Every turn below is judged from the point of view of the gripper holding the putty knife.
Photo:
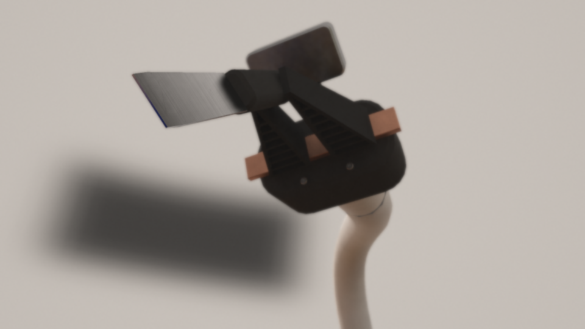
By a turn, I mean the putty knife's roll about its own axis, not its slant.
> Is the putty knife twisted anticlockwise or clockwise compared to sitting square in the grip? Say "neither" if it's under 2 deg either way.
clockwise

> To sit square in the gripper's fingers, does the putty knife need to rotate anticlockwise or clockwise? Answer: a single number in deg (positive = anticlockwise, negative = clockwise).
13
